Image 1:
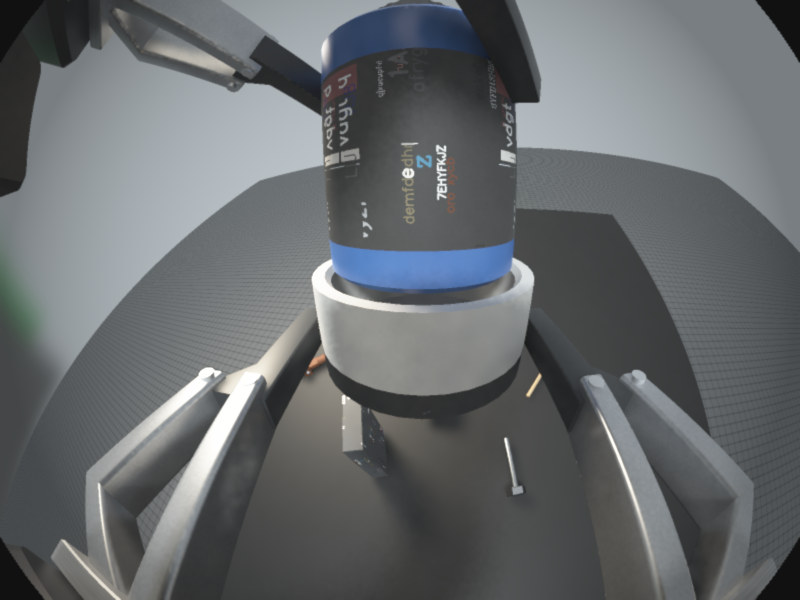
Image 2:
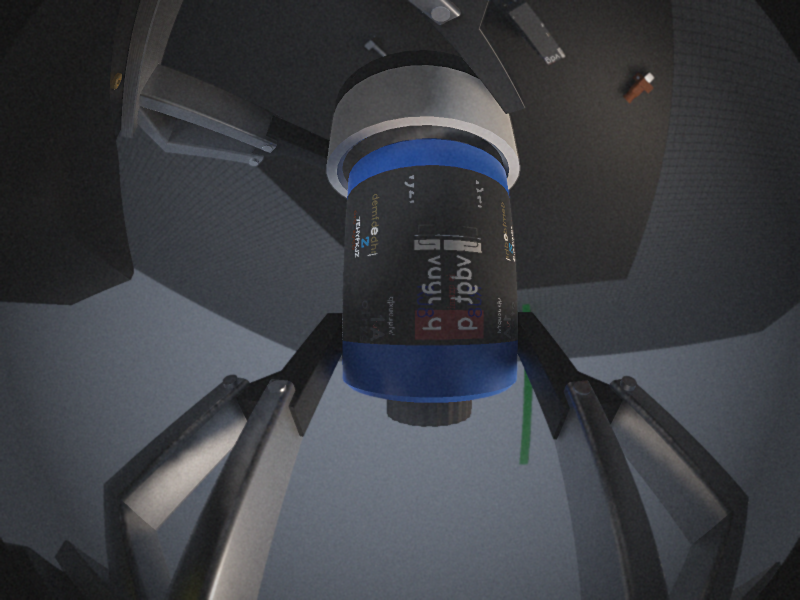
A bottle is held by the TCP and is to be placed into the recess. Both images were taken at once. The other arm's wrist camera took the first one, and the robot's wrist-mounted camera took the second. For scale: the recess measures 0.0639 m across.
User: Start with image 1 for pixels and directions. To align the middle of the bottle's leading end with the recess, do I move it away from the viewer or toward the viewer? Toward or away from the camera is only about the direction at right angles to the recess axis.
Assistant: Toward
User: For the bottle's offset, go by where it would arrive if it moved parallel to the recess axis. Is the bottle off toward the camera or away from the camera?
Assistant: away from the camera
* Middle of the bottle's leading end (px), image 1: [422, 262]
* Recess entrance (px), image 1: [422, 265]
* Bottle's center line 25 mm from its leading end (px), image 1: [421, 192]
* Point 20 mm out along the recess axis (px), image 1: [422, 207]
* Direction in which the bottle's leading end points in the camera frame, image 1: [0.03, 0.92, 0.39]
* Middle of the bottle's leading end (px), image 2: [427, 180]
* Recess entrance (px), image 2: [423, 178]
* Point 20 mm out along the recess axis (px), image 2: [424, 224]
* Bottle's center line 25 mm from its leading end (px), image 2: [429, 239]
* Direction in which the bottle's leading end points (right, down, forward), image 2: [0.00, -1.00, 0.09]
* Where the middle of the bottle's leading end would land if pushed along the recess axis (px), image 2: [427, 180]
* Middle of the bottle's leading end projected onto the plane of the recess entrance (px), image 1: [422, 263]
